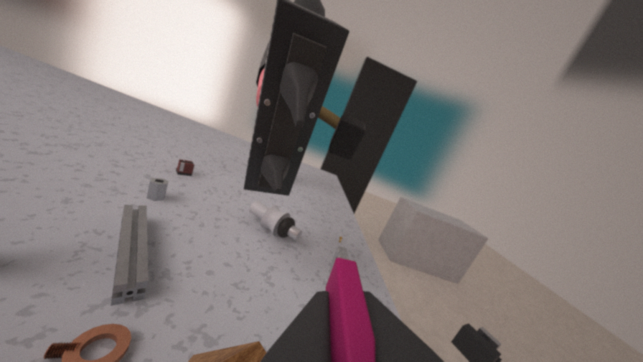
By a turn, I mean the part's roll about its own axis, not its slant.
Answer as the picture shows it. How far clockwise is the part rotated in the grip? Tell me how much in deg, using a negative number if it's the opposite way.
16
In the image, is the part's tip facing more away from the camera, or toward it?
Away
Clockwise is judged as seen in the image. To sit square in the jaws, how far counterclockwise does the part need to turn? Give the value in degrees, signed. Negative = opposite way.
16
